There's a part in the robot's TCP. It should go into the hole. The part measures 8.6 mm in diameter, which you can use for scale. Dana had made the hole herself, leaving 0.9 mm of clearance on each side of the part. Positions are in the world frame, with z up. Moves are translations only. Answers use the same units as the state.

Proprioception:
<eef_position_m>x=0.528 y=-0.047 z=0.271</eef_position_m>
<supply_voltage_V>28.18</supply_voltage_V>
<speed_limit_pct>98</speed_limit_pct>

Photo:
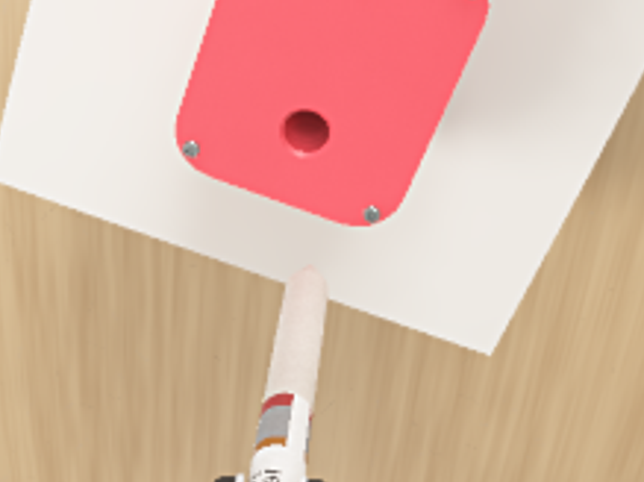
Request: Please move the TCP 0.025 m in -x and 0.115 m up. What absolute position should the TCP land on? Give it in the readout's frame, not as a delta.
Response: x=0.503 y=-0.047 z=0.386

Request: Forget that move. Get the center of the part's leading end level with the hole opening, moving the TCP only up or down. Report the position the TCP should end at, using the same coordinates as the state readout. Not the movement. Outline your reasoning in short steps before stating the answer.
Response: Now at x=0.528 y=-0.047 z=0.271
Move by x=0.000 y=0.000 z=-0.032
x: 0.528 + 0.000 = 0.528
y: -0.047 + 0.000 = -0.047
z: 0.271 - 0.032 = 0.239
Answer: x=0.528 y=-0.047 z=0.239
